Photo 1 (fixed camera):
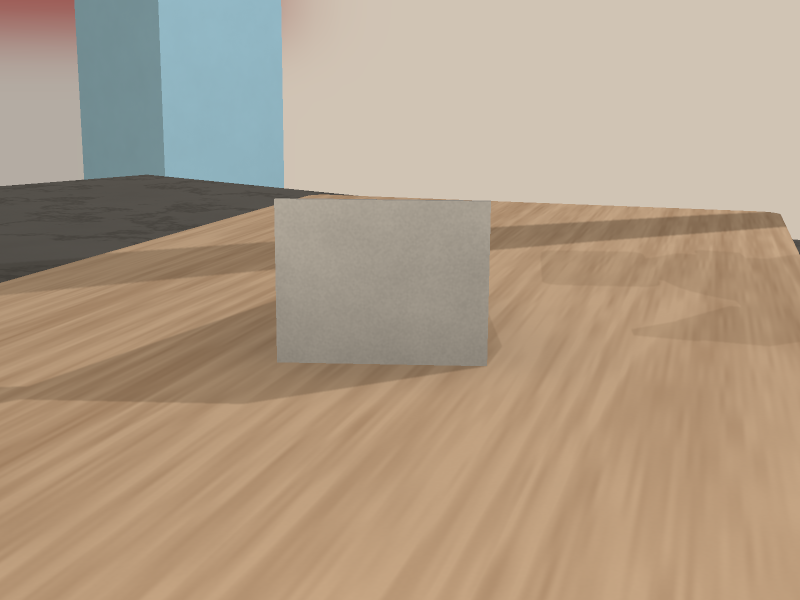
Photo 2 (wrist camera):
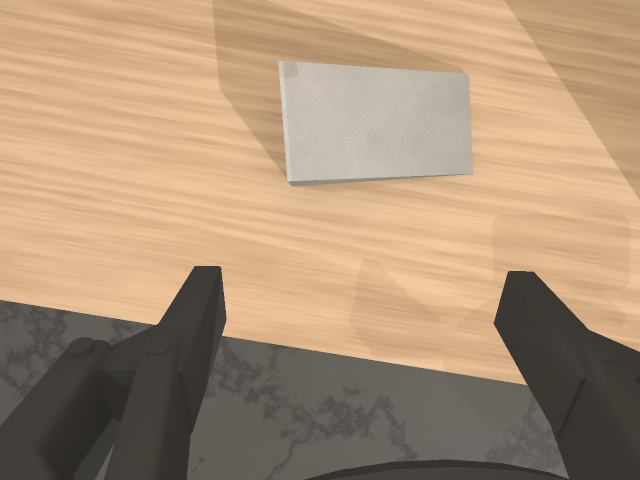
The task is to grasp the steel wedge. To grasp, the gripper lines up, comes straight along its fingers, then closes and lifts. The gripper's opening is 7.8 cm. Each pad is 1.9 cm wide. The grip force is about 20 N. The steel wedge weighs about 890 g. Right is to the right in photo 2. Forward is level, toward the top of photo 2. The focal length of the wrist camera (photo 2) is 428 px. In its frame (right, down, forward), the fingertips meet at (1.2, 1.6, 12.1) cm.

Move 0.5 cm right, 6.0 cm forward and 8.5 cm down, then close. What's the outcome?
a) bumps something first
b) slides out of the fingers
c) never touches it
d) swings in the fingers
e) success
b

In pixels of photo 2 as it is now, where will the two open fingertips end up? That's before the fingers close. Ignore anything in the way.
(272, 134) and (437, 137)

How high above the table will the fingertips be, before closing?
2.9 cm
